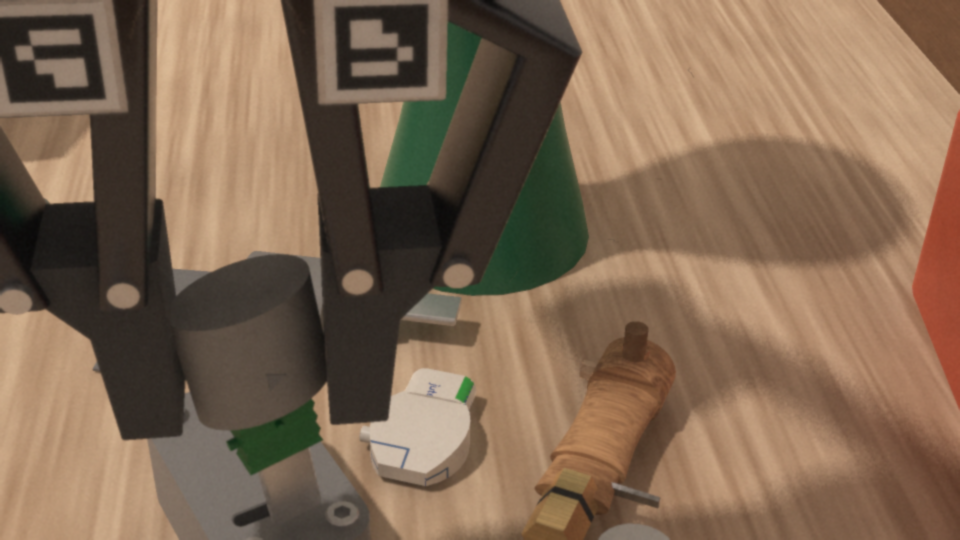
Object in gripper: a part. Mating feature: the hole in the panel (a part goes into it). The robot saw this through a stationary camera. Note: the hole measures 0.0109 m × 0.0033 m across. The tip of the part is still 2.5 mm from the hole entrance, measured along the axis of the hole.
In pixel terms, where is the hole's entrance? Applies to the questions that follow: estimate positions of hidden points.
(261, 511)
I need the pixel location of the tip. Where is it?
(297, 510)
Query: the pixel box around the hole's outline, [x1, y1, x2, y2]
[233, 497, 289, 525]
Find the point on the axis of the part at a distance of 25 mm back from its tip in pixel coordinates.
(271, 416)
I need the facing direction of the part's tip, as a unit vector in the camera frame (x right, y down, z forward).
[0.08, 0.77, 0.63]
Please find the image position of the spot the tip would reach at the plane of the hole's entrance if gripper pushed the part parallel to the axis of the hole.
(297, 520)
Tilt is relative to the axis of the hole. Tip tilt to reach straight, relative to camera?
3° toward the camera.
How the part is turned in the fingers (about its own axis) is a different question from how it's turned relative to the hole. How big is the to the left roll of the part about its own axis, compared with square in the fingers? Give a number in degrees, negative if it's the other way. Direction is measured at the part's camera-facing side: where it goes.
-24
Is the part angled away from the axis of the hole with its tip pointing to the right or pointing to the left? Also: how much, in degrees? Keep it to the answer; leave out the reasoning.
7° right
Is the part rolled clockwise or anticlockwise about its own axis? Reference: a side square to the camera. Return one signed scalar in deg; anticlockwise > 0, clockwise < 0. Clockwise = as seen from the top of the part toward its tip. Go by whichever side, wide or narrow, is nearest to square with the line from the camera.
14
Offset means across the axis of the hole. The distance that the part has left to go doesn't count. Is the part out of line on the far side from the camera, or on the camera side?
On the camera side, 3.4 mm.
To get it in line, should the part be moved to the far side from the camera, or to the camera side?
To the far side from the camera, 3.4 mm.
